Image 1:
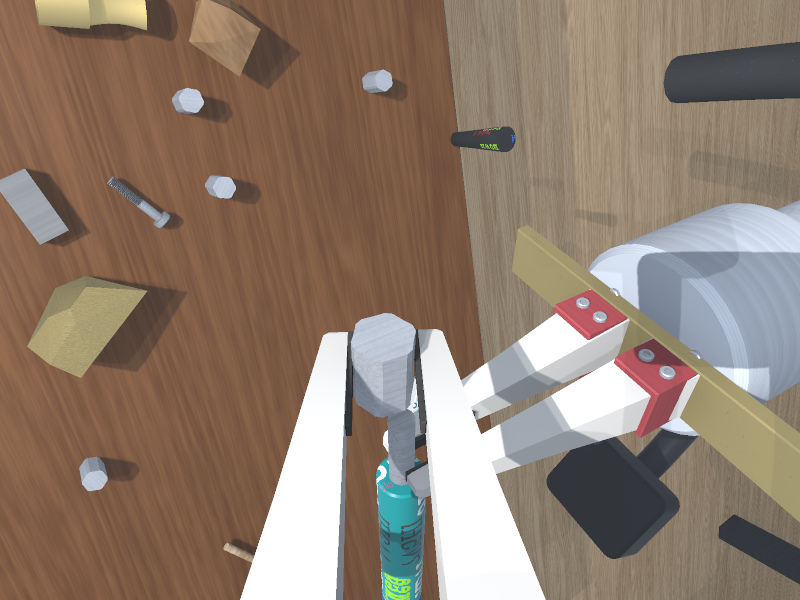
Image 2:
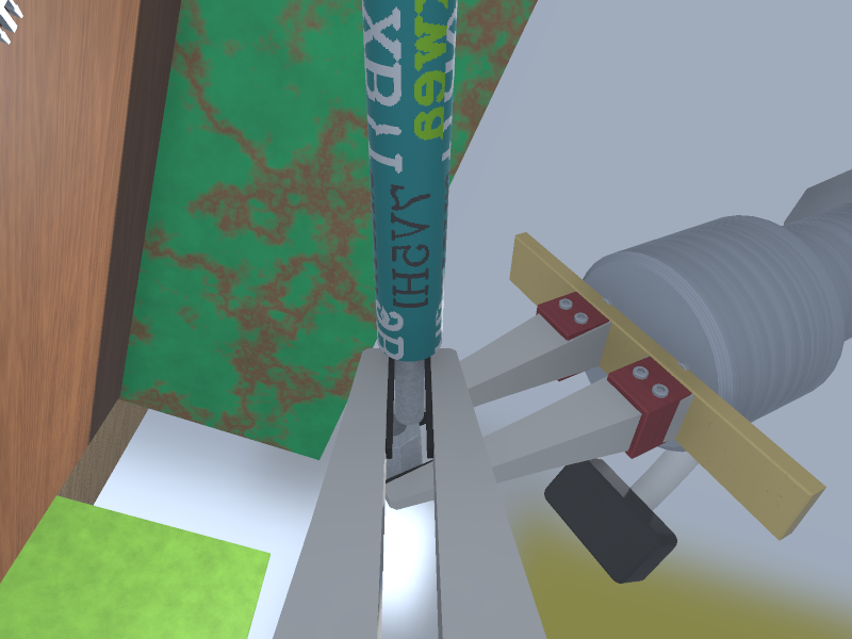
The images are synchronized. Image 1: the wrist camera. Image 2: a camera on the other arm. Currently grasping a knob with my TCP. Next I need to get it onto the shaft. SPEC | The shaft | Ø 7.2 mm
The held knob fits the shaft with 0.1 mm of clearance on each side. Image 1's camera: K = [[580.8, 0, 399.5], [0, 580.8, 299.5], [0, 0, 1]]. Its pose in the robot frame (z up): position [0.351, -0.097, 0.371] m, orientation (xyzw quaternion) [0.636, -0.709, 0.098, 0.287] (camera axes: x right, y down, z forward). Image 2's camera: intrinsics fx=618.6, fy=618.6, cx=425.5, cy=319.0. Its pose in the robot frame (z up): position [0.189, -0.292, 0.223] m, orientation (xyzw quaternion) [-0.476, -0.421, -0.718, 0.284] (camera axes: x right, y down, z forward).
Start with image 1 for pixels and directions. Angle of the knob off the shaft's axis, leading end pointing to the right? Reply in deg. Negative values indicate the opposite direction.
-1
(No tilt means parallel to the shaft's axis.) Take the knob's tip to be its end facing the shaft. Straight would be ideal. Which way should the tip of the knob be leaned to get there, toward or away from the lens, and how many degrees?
Toward the lens, 3°
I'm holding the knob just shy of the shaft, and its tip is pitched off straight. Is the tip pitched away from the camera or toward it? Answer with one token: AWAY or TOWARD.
AWAY
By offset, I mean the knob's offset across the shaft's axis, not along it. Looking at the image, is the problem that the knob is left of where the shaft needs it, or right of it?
It's left of it.
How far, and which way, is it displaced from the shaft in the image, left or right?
4 mm left
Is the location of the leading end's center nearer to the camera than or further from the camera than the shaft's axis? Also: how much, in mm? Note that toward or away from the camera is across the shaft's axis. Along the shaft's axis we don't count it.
further, 3 mm
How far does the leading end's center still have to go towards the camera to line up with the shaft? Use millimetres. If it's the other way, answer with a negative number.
3
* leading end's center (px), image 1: (384, 392)
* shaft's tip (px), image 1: (401, 419)
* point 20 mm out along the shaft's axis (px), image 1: (401, 365)
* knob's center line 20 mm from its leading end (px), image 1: (383, 338)
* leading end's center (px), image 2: (392, 424)
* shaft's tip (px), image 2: (409, 414)
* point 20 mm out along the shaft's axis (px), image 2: (409, 462)
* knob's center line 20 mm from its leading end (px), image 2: (397, 470)
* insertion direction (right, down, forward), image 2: [0.02, -0.76, -0.65]
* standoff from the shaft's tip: 7 mm
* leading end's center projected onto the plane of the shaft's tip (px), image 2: (392, 406)
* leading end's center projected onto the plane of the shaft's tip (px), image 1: (384, 410)
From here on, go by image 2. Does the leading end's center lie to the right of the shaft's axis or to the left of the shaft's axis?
left
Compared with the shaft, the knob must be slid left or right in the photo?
Right
